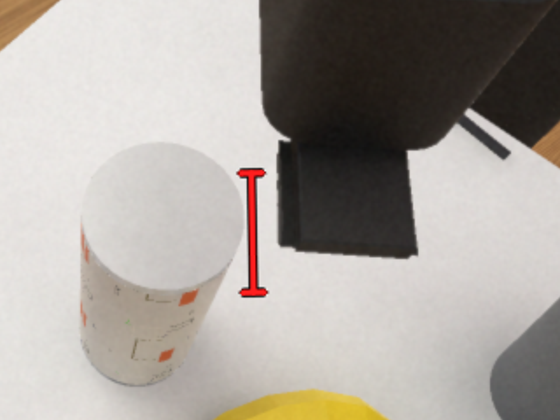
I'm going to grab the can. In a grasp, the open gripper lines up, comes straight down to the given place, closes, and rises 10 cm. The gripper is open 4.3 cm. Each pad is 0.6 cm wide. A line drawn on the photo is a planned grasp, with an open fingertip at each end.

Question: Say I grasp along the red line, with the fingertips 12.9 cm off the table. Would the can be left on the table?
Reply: Yes
